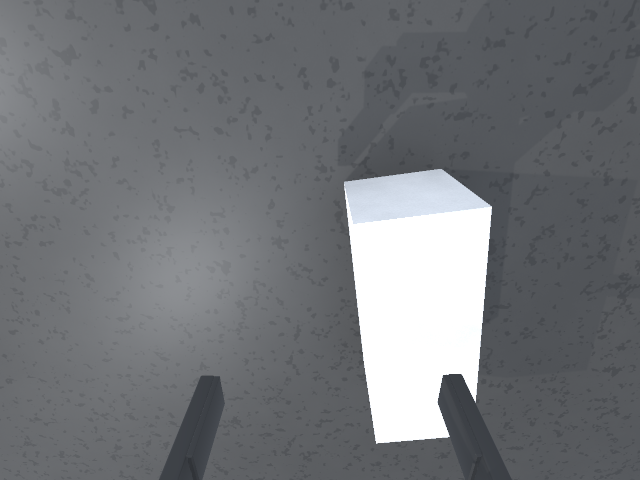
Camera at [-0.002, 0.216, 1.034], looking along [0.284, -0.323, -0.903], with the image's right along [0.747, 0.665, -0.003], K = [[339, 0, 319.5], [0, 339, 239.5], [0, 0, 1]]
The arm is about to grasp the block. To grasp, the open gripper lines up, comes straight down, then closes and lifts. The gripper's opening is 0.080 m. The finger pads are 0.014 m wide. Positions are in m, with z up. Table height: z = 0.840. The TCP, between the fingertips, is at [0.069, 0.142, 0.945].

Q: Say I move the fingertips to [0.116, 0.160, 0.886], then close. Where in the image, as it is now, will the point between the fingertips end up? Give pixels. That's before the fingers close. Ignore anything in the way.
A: [414, 323]

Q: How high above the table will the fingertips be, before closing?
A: 0.046 m

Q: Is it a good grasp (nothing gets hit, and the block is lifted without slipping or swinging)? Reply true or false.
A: true
